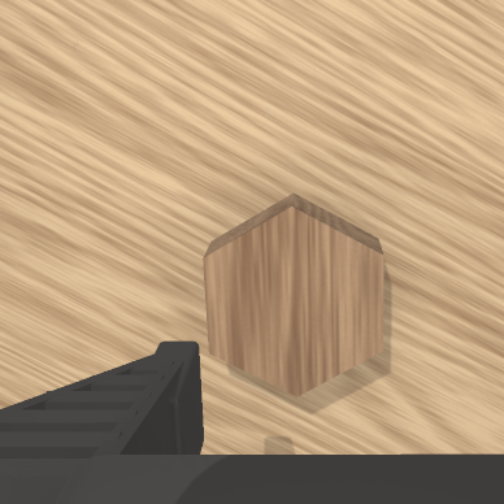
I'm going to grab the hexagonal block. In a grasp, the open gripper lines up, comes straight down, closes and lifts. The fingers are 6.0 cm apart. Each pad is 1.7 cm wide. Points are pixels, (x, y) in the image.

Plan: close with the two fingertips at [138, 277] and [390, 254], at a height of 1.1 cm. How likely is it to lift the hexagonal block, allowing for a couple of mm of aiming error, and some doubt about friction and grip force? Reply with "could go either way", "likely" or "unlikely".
could go either way
